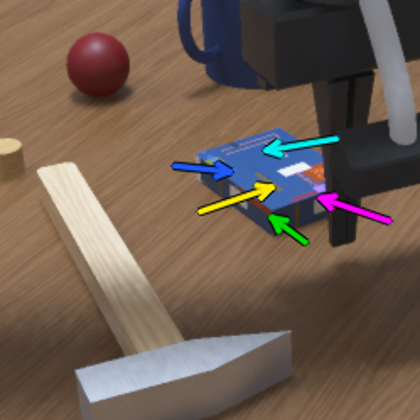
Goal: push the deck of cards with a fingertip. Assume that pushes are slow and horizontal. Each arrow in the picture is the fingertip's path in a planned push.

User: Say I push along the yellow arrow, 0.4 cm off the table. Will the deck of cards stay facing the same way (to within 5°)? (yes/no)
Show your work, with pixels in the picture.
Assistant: The push goes from (200, 211) to (271, 187).
In the picture, it goes mostly right.
The center of mass is at (276, 179). Projected to the push's height, it's at (276, 186).
The push's line passes through the center of mass.
Pushing right, through the center of mass, slides it with almost no turn.
Answer: yes
